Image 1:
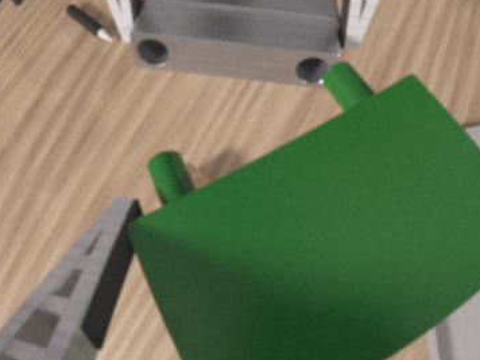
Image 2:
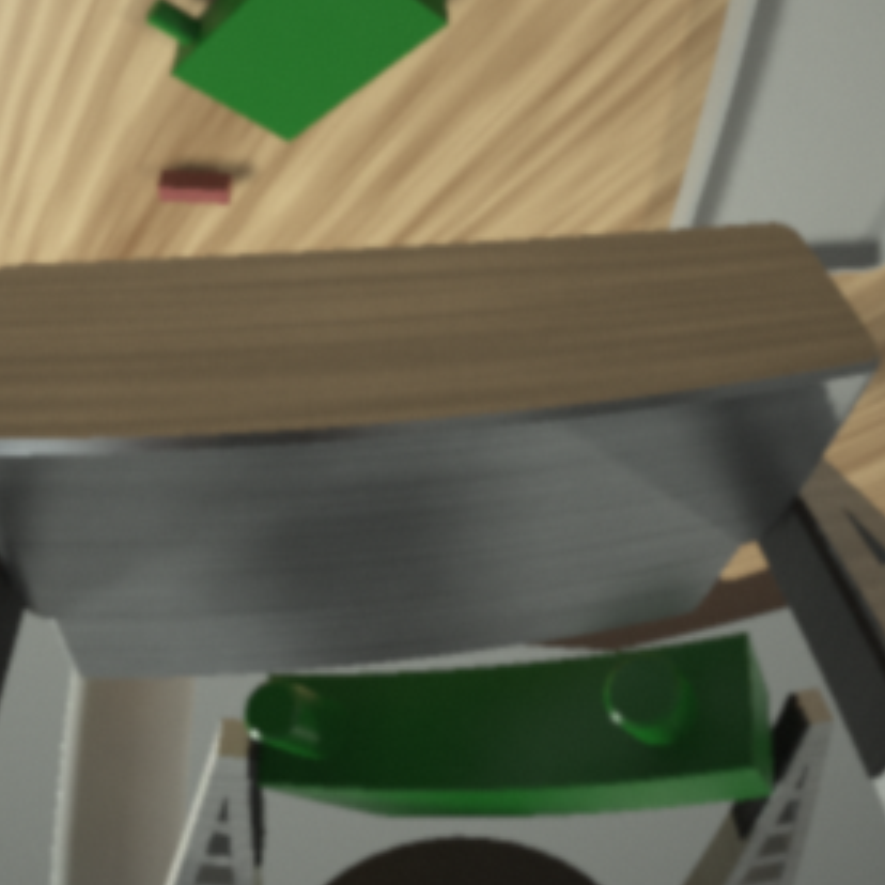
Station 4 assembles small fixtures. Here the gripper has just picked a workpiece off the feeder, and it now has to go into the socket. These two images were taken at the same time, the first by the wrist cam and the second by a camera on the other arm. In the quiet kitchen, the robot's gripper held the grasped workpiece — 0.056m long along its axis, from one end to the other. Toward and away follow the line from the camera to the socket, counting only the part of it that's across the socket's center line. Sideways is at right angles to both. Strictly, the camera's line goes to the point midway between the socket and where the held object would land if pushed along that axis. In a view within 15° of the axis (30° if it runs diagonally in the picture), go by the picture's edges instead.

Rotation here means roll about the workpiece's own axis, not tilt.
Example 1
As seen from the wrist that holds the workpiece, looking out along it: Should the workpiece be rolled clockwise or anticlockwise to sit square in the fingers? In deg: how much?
Clockwise, 5°

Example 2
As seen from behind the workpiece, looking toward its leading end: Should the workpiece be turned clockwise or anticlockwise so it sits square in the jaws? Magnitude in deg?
Clockwise, 5°

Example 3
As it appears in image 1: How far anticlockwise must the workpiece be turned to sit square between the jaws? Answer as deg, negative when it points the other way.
-5
